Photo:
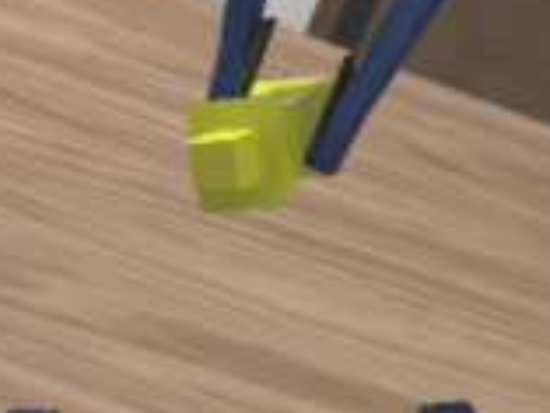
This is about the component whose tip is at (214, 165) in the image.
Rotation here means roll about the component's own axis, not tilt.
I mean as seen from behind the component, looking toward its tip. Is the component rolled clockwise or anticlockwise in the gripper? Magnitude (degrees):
clockwise, 29°
